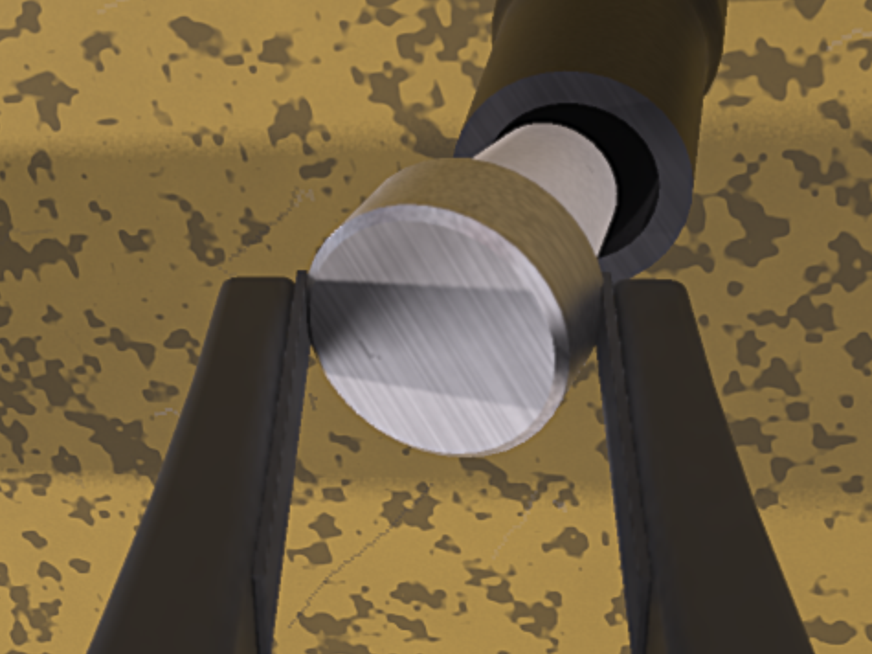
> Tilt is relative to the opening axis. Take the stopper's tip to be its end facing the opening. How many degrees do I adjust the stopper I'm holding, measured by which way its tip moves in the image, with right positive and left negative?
-12°
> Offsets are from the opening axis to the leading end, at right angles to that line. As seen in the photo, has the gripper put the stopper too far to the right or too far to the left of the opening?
It has put it too far to the left.
